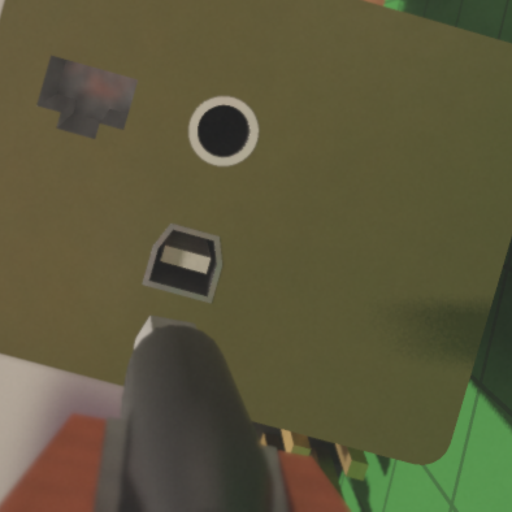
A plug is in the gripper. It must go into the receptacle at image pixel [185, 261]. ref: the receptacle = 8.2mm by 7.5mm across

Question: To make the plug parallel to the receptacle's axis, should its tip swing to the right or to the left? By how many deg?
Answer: right, 3°
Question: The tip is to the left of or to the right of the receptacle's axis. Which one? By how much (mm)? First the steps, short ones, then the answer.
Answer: Tip at [166, 350], receptacle at [185, 261]
Gap along the axis ≈ 7.6 mm
Pushed straight in, it lands at [166, 320]
Its miss has a component of 21.9 px to the left
Scale that way ≈ 7.47 px/mm
Offset = 21.9 / 7.47 = 2.9 mm
Final answer: left, 2.9 mm
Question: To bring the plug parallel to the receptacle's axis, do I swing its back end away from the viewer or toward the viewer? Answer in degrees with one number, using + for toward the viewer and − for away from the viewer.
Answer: -10
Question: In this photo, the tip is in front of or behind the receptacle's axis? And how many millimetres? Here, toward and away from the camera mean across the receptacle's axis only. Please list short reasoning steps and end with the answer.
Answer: Tip at [166, 350], receptacle at [185, 261]
Gap along the axis ≈ 7.6 mm
Pushed straight in, it lands at [166, 320]
Its miss has a component of 57.3 px away from the viewer
Scale that way ≈ 7.4 px/mm
Offset = 57.3 / 7.4 = 7.7 mm
Final answer: behind, 7.7 mm
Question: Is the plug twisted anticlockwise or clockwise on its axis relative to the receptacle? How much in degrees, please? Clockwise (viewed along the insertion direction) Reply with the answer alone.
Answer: anticlockwise, 4°
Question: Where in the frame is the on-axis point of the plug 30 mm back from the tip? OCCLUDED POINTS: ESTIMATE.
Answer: [190, 490]
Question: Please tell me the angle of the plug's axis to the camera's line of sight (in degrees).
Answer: 18°
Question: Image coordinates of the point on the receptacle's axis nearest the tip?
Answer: [188, 285]
